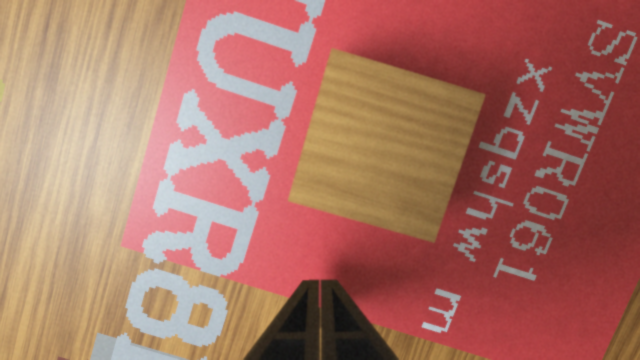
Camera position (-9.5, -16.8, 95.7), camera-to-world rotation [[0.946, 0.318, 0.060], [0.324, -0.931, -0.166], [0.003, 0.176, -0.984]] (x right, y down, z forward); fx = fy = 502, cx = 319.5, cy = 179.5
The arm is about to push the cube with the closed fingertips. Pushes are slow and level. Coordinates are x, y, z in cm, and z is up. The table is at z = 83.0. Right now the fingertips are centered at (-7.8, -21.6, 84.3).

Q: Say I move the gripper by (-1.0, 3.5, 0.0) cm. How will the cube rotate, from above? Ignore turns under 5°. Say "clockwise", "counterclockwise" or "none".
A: clockwise

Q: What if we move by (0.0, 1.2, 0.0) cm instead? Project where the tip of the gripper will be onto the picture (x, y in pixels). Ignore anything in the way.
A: (336, 260)

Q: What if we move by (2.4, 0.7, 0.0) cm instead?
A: (423, 310)

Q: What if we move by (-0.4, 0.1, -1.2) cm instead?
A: (305, 279)

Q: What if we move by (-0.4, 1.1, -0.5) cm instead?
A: (318, 255)
